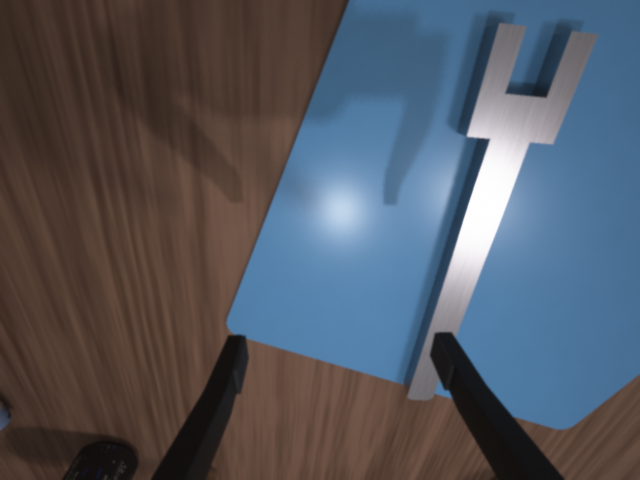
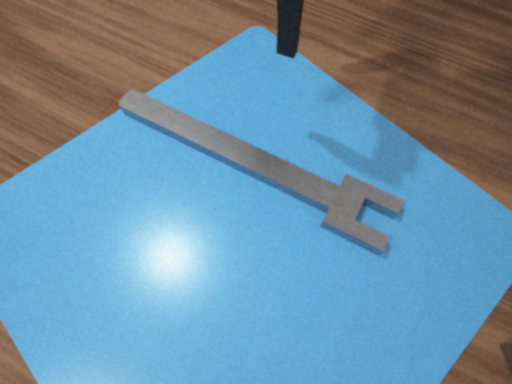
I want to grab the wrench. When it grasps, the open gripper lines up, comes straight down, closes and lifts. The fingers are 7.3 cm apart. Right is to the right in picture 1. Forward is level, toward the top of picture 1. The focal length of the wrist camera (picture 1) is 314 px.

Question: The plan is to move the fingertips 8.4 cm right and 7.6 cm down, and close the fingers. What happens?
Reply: It's held firmly, and lifts cleanly.
